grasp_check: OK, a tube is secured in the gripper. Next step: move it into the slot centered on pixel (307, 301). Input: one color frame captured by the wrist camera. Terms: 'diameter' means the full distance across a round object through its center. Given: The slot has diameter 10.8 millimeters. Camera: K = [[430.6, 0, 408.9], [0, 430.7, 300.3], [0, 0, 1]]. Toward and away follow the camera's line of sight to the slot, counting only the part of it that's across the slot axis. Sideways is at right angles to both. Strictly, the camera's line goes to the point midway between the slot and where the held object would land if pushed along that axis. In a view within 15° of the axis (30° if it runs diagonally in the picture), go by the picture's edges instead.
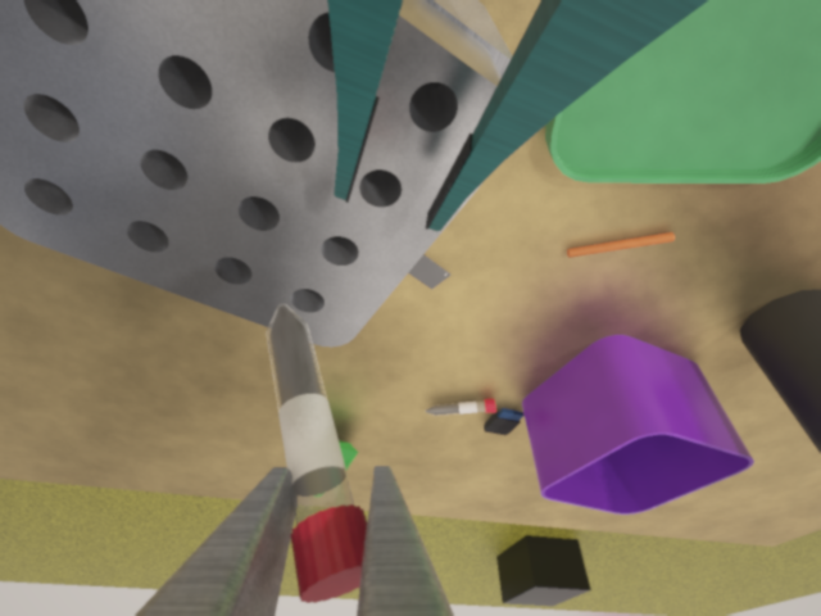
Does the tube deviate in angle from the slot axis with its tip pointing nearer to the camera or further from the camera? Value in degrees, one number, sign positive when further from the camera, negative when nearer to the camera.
8

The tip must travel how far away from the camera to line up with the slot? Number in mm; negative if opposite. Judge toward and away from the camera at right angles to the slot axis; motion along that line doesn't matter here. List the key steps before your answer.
Tip at (282, 307), slot at (307, 301)
Gap along the axis ≈ 24.3 mm
Pushed straight in, it lands at (300, 245)
Its miss has a component of 52.2 px nearer to the camera
Scale that way ≈ 2.42 px/mm
Offset = 52.2 / 2.42 = 21.6 mm
=> 21.6

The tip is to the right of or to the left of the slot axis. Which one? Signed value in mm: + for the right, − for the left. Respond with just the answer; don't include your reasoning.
-6.1

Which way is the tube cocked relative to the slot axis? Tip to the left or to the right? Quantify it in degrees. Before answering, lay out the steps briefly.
Tip at (282, 307)
50 mm back along its center line: (325, 510)
If it were straight, that would be at (218, 531)
The difference has a component of 98.6 px to the right
At about 6.33 px/mm, that's 98.6 / 6.33 = 15.6 mm
Its tail end leans asin(15.6 / 50) = 18° that way, so its tip points to the left
=> 18 degrees left

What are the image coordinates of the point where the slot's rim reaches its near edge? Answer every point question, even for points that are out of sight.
(310, 289)

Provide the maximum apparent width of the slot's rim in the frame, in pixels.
35

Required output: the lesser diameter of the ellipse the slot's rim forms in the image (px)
23

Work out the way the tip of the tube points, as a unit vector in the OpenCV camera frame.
[-0.34, -0.65, 0.68]

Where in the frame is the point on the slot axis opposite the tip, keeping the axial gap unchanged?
(293, 362)
